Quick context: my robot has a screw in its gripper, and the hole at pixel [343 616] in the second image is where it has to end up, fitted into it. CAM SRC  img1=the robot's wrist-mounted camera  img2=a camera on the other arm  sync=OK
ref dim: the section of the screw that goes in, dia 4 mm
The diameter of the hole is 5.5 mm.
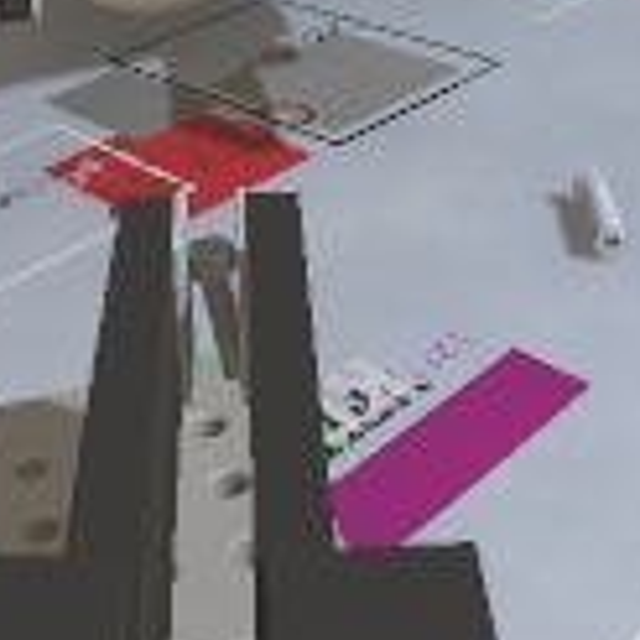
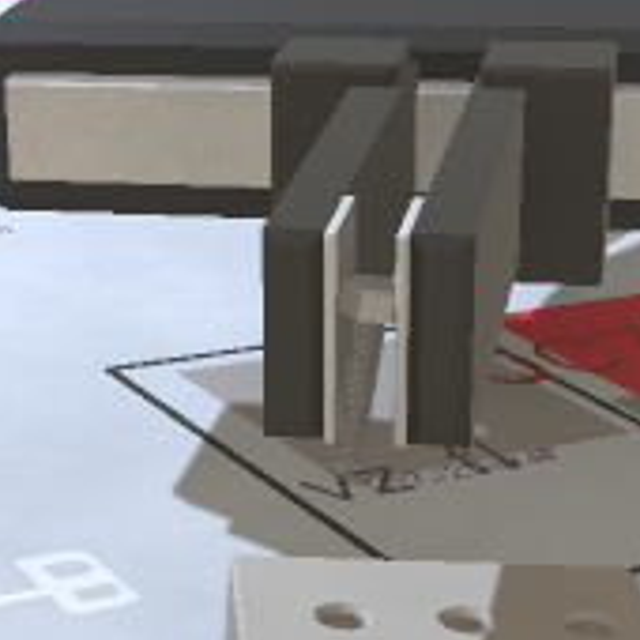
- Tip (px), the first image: [237, 372]
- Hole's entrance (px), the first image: [253, 547]
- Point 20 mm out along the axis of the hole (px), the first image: [239, 445]
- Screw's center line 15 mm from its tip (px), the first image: [216, 285]
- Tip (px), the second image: [344, 463]
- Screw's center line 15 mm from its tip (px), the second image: [366, 336]
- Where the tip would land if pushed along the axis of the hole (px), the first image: [253, 496]
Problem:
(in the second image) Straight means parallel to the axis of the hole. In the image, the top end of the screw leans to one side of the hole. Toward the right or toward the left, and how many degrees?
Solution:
Toward the right, 5°
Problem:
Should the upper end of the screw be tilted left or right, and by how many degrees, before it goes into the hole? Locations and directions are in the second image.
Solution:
Left, 5 degrees
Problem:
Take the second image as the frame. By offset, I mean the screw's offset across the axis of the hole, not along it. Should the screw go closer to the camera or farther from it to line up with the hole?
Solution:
Farther
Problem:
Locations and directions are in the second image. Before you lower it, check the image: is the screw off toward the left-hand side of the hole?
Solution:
Yes
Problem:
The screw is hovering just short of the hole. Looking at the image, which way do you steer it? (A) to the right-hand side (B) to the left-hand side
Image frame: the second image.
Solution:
A
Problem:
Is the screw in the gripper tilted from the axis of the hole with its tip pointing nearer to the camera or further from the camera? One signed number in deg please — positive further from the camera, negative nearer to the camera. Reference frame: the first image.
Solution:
1
